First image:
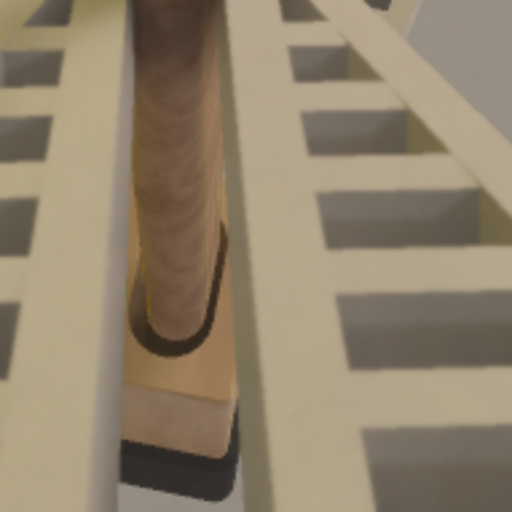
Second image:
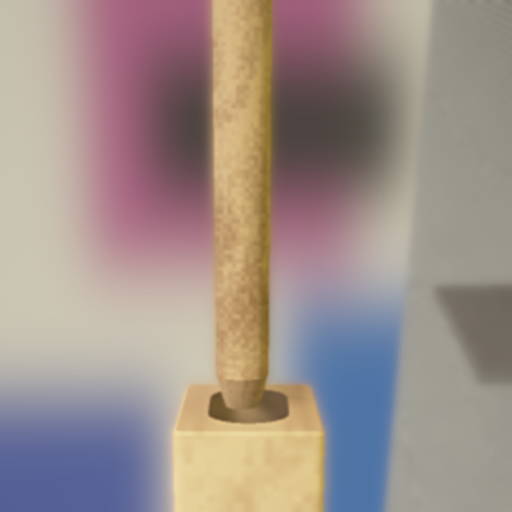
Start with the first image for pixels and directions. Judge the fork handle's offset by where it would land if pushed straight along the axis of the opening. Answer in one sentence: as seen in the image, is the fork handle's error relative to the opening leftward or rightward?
Its error is rightward.

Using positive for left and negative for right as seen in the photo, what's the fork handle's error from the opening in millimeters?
-1 mm

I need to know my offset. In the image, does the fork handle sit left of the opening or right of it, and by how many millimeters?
Right of it, 1 mm

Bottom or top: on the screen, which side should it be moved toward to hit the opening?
top
